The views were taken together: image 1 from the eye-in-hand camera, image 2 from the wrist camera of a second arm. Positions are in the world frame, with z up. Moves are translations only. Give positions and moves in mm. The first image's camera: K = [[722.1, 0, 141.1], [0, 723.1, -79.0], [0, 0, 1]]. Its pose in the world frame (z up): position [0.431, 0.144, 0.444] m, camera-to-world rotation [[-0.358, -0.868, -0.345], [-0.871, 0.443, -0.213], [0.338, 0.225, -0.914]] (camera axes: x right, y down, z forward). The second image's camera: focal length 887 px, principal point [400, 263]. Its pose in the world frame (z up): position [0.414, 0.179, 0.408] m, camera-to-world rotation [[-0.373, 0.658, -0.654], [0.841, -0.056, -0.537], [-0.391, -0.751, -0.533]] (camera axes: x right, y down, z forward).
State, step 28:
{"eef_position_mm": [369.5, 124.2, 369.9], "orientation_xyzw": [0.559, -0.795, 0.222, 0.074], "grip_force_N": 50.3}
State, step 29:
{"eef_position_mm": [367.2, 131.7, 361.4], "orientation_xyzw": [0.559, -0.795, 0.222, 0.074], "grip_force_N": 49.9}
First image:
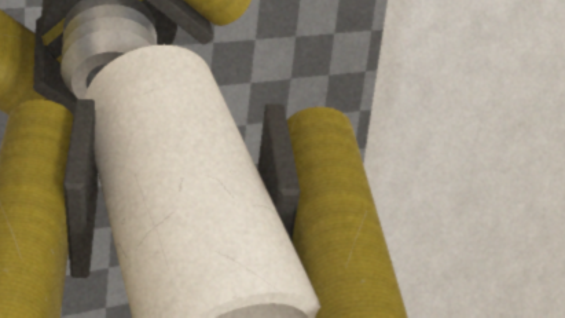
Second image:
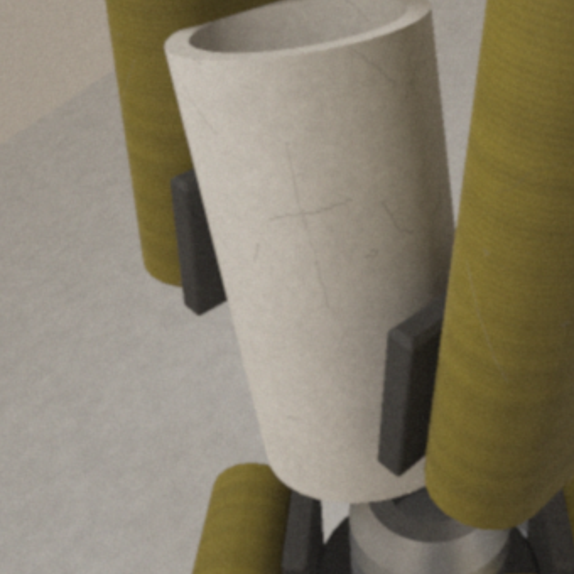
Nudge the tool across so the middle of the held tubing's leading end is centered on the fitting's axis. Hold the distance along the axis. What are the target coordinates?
[366.9, 137.2, 359.2]
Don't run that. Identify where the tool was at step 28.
[369.5, 124.2, 369.9]
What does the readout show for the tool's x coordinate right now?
367.2
